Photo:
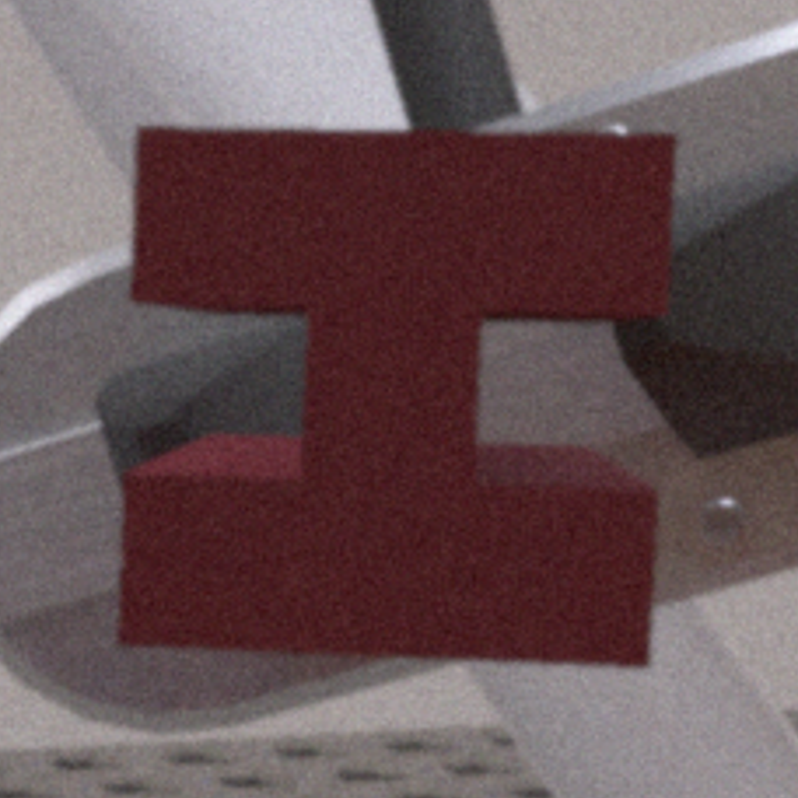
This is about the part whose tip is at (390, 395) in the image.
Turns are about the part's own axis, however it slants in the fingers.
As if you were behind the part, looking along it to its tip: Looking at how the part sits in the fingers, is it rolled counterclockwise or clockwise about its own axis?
Counterclockwise

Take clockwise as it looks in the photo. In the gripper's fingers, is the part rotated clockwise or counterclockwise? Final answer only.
Clockwise

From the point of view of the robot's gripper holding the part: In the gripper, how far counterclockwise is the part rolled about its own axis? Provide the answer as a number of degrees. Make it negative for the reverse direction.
19
